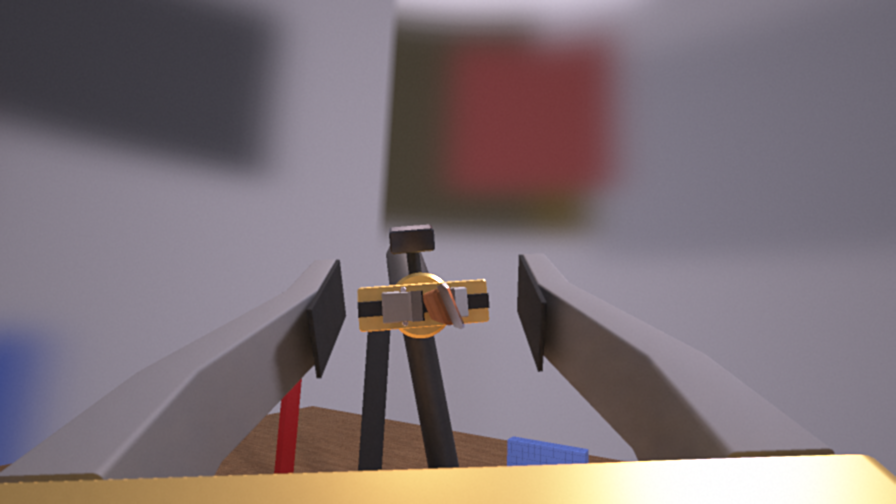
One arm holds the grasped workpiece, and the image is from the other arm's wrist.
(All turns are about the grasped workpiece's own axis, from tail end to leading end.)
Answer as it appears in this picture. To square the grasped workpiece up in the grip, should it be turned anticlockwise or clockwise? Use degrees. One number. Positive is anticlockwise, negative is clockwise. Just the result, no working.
-19

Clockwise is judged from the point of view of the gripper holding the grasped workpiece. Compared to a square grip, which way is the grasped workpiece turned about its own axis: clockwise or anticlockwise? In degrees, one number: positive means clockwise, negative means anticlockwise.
19

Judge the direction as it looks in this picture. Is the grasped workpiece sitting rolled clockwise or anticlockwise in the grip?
Anticlockwise

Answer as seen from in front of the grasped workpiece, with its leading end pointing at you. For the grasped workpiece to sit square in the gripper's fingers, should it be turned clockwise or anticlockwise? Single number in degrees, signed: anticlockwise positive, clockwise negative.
-19
